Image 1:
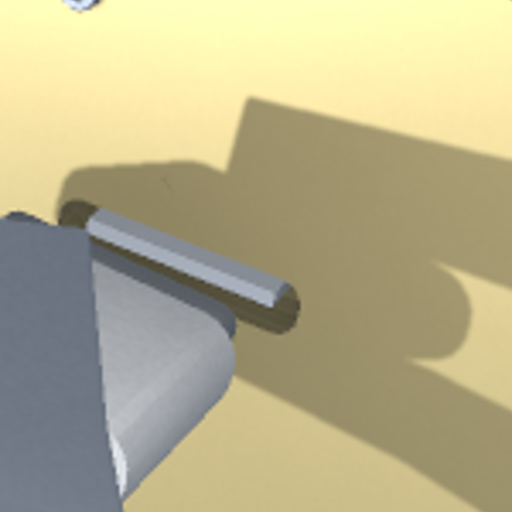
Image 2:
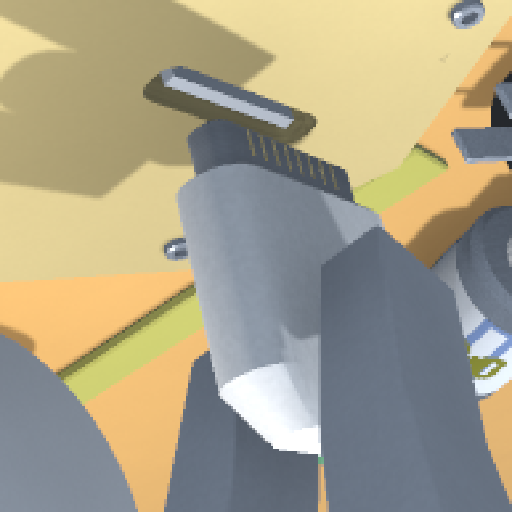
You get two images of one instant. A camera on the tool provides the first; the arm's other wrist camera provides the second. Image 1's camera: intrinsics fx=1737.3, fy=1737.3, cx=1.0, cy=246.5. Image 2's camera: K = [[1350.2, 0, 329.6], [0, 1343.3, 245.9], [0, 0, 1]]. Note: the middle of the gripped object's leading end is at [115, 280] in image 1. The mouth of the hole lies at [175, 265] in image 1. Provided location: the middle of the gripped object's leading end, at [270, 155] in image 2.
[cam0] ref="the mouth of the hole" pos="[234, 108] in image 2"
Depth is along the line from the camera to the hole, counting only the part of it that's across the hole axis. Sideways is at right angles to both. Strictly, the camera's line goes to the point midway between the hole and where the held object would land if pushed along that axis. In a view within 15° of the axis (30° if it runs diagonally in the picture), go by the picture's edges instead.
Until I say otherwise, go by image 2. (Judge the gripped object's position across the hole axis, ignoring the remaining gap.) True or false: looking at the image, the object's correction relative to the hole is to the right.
False

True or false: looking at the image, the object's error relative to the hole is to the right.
True

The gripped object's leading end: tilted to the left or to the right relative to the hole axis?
Right

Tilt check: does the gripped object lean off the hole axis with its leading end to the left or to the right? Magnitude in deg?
6.1 degrees right

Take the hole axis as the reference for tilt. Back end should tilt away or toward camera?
toward

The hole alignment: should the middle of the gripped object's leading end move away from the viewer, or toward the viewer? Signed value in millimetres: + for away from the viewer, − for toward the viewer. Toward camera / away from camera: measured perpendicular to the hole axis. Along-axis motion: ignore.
-3.1

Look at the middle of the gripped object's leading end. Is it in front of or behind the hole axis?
Behind
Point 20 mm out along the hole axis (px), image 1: [84, 358]
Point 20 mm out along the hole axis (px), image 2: [285, 241]
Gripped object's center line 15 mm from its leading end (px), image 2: [298, 263]
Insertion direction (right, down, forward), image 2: [-0.33, -0.83, 0.46]
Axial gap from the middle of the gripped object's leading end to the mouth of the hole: 6.4 mm
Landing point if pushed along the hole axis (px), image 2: [255, 115]
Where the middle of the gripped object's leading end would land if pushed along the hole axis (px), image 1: [143, 253]

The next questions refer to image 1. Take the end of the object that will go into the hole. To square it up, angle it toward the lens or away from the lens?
Toward the lens

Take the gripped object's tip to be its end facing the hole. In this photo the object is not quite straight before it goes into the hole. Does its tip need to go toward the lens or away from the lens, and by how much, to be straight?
Toward the lens, 6.4°
